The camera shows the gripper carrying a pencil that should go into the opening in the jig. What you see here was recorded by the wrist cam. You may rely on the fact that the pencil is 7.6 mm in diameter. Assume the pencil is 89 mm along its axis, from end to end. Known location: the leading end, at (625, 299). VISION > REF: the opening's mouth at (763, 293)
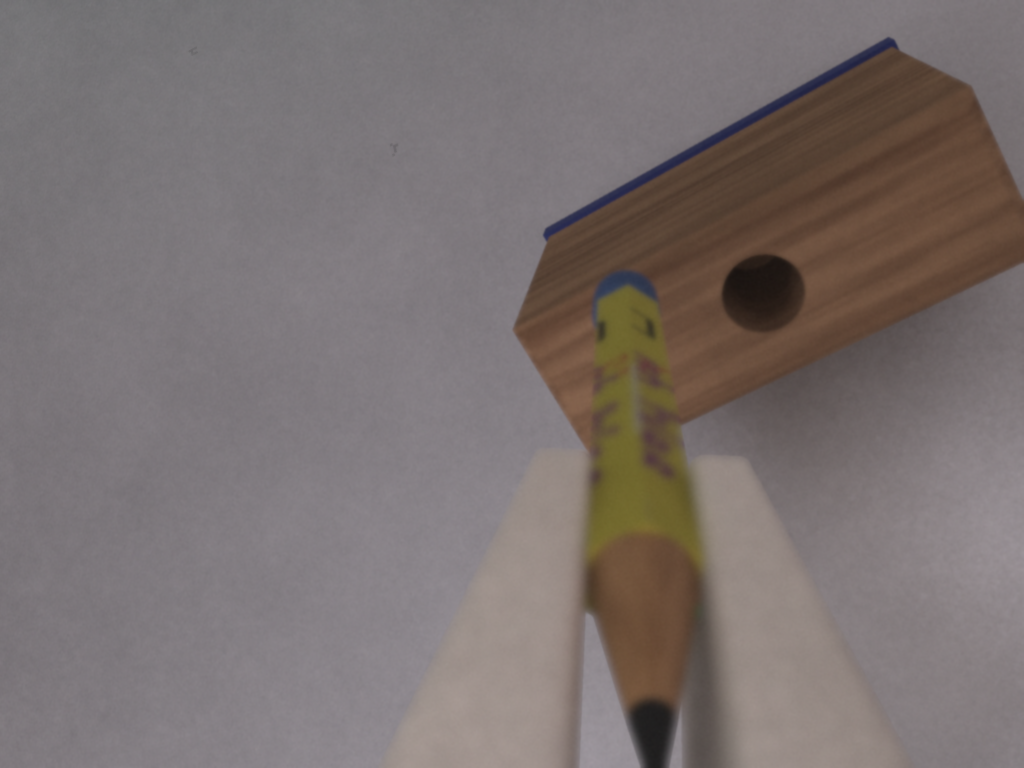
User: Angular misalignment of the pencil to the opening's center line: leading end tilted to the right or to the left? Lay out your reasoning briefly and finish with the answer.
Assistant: Leading end at (625, 299)
50 mm back along its center line: (634, 449)
If it were straight, that would be at (602, 498)
The difference has a component of 37.5 px to the right
At about 13.07 px/mm, that's 37.5 / 13.07 = 2.9 mm
Its tail end leans asin(2.9 / 50) = 3° that way, so its leading end points to the left
Answer: Left

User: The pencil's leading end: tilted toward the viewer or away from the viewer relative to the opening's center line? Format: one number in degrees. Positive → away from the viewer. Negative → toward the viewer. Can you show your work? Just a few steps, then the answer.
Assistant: Leading end at (625, 299)
50 mm back along its center line: (634, 449)
If it were straight, that would be at (602, 498)
The difference has a component of 45.3 px toward the viewer
At about 11.76 px/mm, that's 45.3 / 11.76 = 3.9 mm
Its tail end leans asin(3.9 / 50) = 4° that way, so its leading end points away from the viewer
Answer: 4

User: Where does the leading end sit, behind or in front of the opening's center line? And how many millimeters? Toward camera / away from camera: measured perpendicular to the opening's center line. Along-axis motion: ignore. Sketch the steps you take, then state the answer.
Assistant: Leading end at (625, 299), opening at (763, 293)
Gap along the axis ≈ 13.8 mm
Pushed straight in, it lands at (629, 267)
Its miss has a component of 38.9 px toward the viewer
Scale that way ≈ 7.35 px/mm
Offset = 38.9 / 7.35 = 5.3 mm
Answer: In front, 5.3 mm
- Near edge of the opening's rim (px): (760, 254)
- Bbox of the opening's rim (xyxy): [721, 254, 805, 332]
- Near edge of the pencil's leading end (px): (622, 277)
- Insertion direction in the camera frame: [0.12, -0.37, 0.92]
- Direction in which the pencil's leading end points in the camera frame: [0.08, -0.30, 0.95]
